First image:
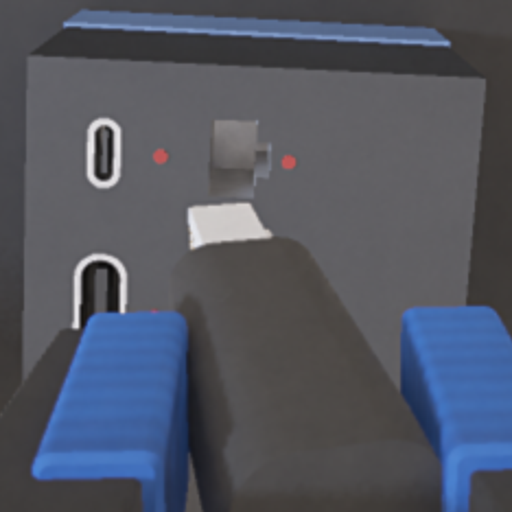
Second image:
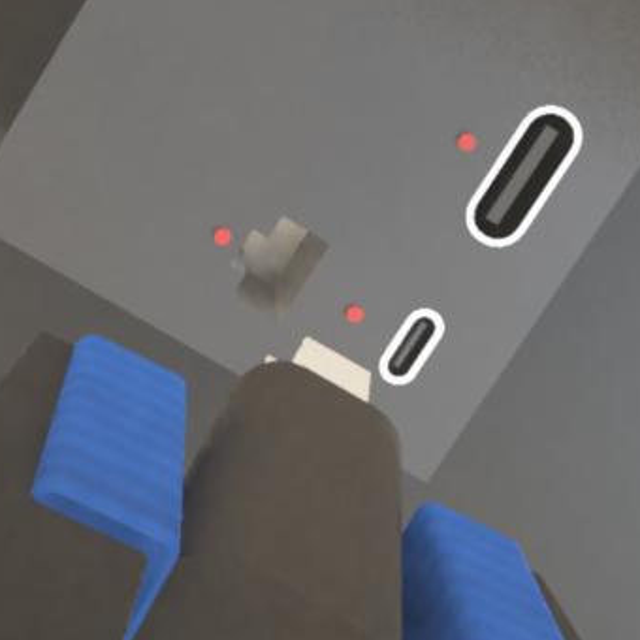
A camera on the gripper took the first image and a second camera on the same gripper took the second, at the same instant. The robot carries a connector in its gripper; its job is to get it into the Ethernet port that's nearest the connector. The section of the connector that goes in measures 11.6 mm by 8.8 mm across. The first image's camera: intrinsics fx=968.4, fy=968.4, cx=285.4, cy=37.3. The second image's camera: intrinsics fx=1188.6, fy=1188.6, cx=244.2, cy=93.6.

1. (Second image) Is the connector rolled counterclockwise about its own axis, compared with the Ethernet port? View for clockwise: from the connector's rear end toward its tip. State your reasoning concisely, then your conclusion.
Across its tip, its midline runs from [266, 383] to [350, 432]
Matched to the Ethernet port, that would run from [267, 380] to [348, 434]
So it's rolled about 3° counterclockwise
So: yes

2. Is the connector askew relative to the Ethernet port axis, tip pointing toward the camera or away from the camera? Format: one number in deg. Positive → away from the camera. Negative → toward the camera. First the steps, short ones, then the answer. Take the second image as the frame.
Tip at [308, 407]
30 mm back along its center line: [272, 551]
If it were straight, that would be at [345, 596]
The difference has a component of 53.5 px toward the camera
At about 13.88 px/mm, that's 53.5 / 13.88 = 3.9 mm
Its rear end leans asin(3.9 / 30) = 7° that way, so its tip points away from the camera
So: 7

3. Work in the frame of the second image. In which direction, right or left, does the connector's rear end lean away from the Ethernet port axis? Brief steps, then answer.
Tip at [308, 407]
30 mm back along its center line: [272, 551]
If it were straight, that would be at [345, 596]
The difference has a component of 62.5 px left
At about 15.05 px/mm, that's 62.5 / 15.05 = 4.2 mm
Its rear end leans asin(4.2 / 30) = 8° that way, so its tip points right
So: left
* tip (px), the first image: [219, 254]
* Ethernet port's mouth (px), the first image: [232, 159]
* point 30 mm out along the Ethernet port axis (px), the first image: [226, 229]
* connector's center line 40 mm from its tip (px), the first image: [305, 468]
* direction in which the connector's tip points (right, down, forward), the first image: [-0.22, -0.17, 0.96]
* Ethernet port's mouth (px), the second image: [280, 270]
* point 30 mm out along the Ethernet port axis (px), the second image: [298, 362]
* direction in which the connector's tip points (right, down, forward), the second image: [0.13, -0.06, 0.99]
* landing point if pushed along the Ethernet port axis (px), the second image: [282, 275]
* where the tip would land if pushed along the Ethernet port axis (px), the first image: [229, 156]

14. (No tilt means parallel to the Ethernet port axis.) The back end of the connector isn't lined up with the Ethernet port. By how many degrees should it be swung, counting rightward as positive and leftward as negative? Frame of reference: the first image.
-11°

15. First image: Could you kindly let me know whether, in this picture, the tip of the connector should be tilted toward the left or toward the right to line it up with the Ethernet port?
The tip should be tilted toward the right.
